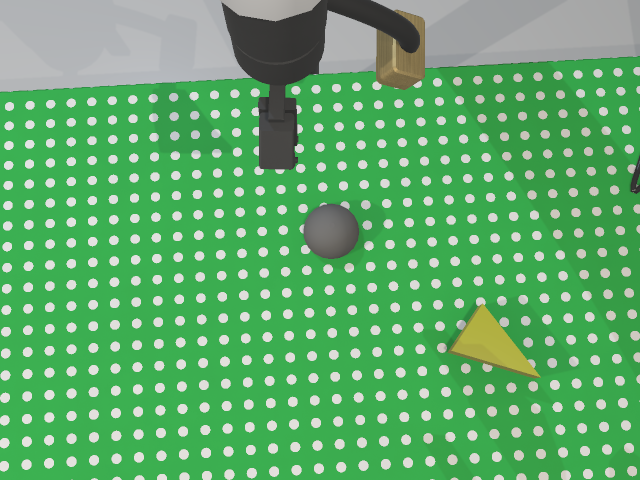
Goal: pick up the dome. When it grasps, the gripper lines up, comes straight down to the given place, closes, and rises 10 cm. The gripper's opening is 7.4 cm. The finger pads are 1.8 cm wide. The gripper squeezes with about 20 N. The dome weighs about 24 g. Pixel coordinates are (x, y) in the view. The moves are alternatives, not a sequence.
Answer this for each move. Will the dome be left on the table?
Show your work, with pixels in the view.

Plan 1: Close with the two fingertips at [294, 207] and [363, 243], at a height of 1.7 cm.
Way in: clear.
The fingers overlap it by 1.0 cm from their tips.
They meet a corner or a slope.
That's too steep for friction to hold.
Answer: Yes

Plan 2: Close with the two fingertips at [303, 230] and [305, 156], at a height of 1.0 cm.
Way in: a finger hits the dome at [312, 229].
Answer: Yes
